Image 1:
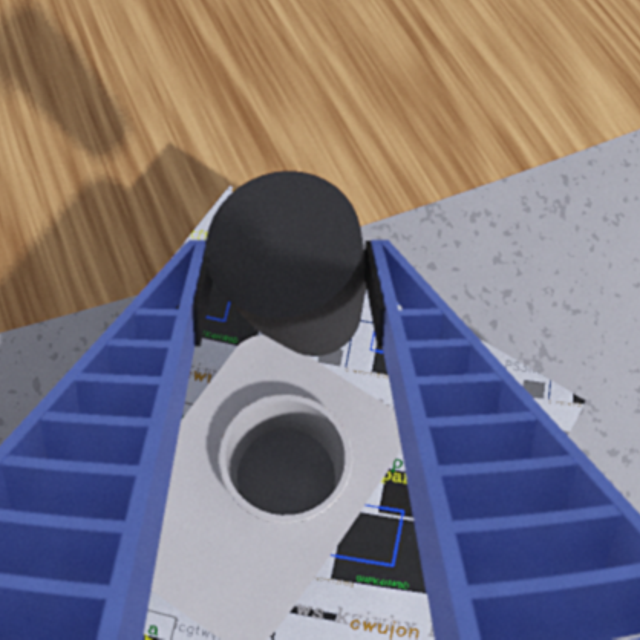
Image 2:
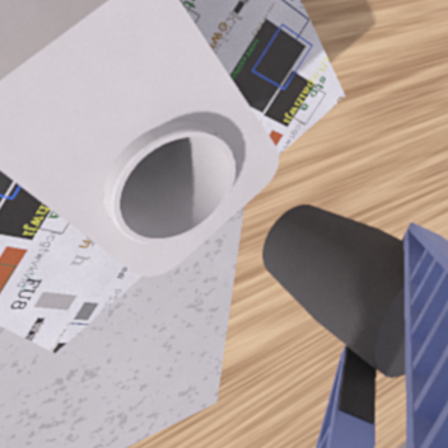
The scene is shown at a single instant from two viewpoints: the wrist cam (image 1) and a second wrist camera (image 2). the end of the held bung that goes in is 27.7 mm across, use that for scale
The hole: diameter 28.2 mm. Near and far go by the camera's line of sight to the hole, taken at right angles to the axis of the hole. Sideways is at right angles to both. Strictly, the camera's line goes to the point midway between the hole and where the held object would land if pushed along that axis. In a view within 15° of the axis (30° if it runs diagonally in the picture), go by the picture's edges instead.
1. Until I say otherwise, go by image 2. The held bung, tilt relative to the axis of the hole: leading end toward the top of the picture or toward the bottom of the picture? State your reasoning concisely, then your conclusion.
Leading end at (294, 241)
30 mm back along its center line: (374, 291)
If it were straight, that would be at (366, 308)
The difference has a component of 17.2 px toward the top of the picture
At about 4.14 px/mm, that's 17.2 / 4.14 = 4.2 mm
Its tail end leans asin(4.2 / 30) = 8° that way, so its leading end points toward the bottom of the picture
Final answer: Down
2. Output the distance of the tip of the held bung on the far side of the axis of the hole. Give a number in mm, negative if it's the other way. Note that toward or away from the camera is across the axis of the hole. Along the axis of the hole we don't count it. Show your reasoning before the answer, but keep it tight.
Leading end at (294, 241), hole at (178, 189)
Gap along the axis ≈ 11.8 mm
Pushed straight in, it lands at (270, 217)
Its miss has a component of 83.5 px further from the camera
Scale that way ≈ 2.62 px/mm
Offset = 83.5 / 2.62 = 31.9 mm
Final answer: 31.9
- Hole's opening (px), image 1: (285, 457)
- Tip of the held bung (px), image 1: (315, 312)
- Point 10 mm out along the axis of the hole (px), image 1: (285, 452)
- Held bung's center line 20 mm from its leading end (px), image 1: (302, 284)
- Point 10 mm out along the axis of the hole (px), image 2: (199, 211)
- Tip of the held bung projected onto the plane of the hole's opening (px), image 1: (314, 326)
